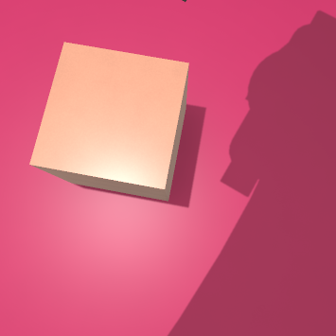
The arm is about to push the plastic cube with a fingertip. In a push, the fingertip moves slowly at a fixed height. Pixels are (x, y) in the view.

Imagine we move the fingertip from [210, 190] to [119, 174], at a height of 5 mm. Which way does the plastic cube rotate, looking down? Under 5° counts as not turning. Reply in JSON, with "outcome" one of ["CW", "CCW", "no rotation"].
{"outcome": "CW"}

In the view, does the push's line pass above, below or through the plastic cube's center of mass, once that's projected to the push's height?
Below it

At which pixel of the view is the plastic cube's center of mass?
[122, 131]

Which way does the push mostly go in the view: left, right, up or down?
left
